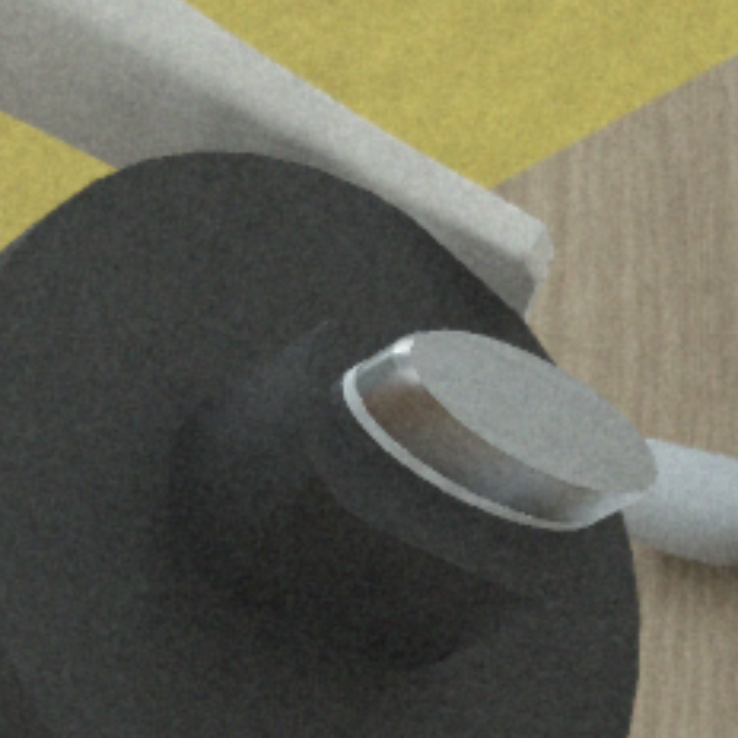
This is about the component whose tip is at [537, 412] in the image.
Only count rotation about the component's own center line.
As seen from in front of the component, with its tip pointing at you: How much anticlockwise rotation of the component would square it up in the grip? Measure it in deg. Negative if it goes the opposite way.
-18
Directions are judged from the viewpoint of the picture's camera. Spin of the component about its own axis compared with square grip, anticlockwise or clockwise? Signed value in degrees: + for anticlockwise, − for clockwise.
18
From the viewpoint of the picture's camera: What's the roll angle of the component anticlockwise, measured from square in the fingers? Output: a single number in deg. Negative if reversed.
18
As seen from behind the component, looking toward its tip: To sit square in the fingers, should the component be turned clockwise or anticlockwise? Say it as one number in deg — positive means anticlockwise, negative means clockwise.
18
